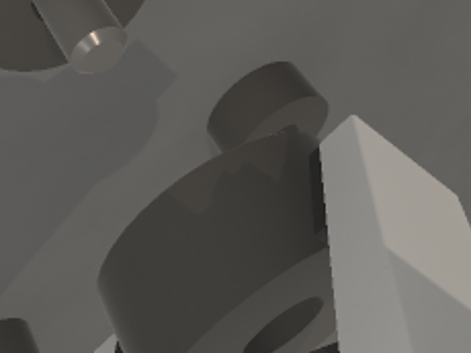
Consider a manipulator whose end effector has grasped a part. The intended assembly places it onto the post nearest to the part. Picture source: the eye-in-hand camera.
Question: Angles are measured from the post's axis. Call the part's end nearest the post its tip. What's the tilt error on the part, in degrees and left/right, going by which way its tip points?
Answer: 2° right
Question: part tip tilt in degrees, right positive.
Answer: 2
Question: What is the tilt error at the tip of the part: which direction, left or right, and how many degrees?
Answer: Right, 2°
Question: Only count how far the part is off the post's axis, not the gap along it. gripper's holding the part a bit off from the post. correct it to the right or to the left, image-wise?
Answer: to the left
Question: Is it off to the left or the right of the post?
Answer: right
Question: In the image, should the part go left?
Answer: Yes
